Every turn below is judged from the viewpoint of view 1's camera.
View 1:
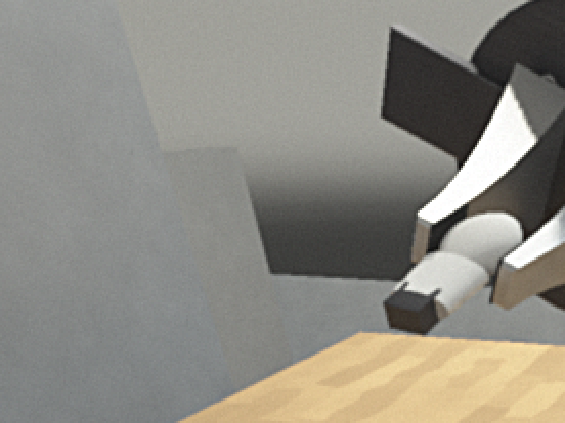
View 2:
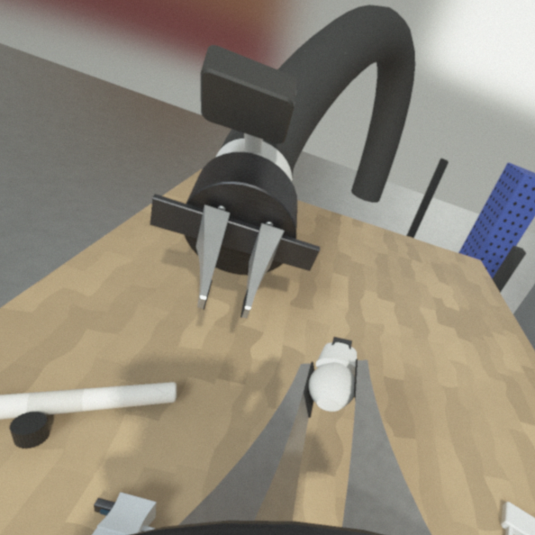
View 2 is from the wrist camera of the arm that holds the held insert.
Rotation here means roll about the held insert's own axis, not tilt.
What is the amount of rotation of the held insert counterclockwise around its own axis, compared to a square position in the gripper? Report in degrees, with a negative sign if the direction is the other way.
18

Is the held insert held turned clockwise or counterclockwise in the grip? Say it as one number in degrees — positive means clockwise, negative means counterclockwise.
-18
